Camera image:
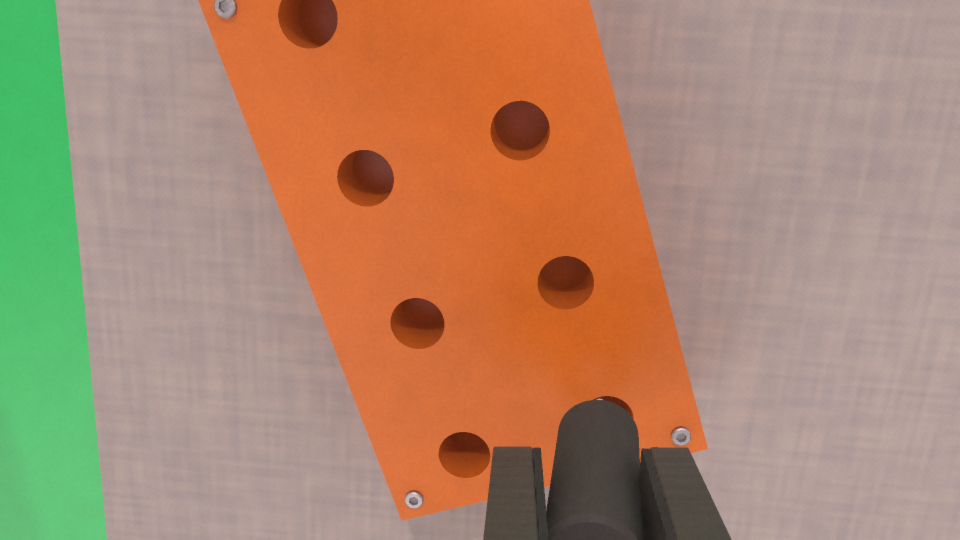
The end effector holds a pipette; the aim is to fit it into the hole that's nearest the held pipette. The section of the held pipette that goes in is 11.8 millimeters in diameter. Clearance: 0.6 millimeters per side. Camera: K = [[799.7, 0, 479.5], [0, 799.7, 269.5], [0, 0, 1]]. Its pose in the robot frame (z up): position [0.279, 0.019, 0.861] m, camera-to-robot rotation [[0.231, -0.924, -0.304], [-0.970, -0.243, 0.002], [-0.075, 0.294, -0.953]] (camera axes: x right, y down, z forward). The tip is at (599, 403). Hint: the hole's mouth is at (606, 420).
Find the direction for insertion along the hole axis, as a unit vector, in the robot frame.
[0.00, 0.00, -1.00]

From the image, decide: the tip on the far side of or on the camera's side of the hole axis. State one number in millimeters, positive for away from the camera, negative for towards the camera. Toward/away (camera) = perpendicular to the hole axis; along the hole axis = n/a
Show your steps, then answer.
Tip at (599, 403), hole at (606, 420)
Gap along the axis ≈ 0.3 mm
Pushed straight in, it lands at (599, 402)
Its miss has a component of 18.6 px towards the camera
Scale that way ≈ 3.73 px/mm
Offset = 18.6 / 3.73 = 5.0 mm
Final answer: -5.0

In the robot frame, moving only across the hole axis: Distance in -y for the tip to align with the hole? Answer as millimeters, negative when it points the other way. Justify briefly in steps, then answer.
Move right ≈ 1.1 mm, along [0.40, -0.91, 0.00]
Move away from the camera ≈ 5.0 mm, along [-0.91, -0.40, 0.00]
y: 1.1 × -0.91 + 5.0 × -0.4 = -3.0 mm
Final answer: 3.0
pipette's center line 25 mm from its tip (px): (596, 456)
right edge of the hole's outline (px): (633, 416)
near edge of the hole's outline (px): (603, 396)
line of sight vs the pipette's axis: 27°
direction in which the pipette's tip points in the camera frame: [0.16, -0.30, 0.94]
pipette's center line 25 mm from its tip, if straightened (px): (607, 456)
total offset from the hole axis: 5.1 mm
